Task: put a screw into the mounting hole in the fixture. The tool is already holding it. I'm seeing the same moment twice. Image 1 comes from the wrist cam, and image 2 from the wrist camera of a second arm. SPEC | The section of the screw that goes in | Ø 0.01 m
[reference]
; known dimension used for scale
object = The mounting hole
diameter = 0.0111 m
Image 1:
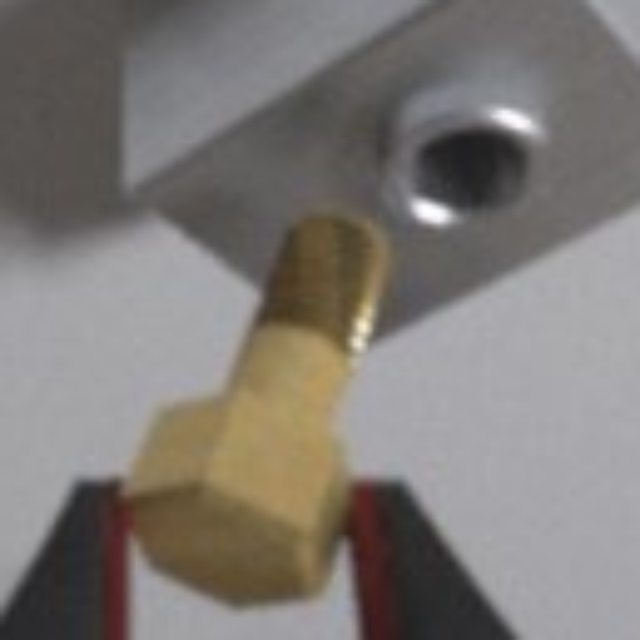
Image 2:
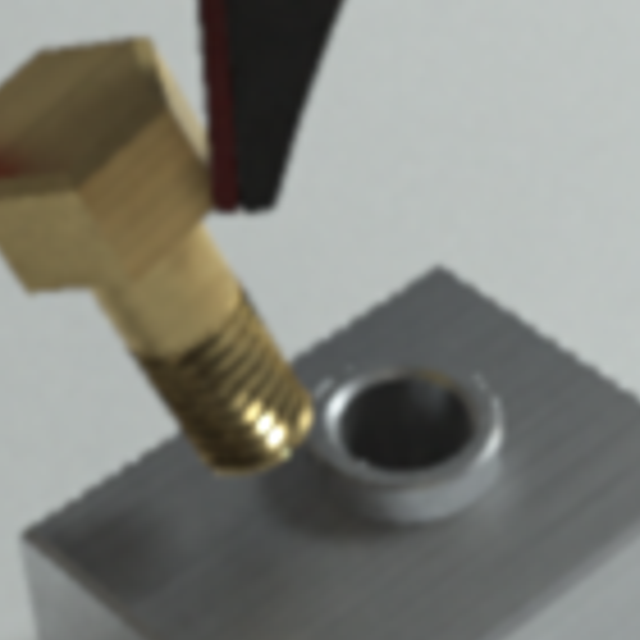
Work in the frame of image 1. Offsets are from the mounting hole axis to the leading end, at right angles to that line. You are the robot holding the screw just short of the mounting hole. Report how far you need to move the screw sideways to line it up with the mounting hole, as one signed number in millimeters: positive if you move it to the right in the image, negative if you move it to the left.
+12.3 mm

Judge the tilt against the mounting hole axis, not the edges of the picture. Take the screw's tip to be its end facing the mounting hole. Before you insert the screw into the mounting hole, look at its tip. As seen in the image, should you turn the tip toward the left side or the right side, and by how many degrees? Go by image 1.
The left side, 20 degrees

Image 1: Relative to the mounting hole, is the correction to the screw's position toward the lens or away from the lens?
Toward the lens
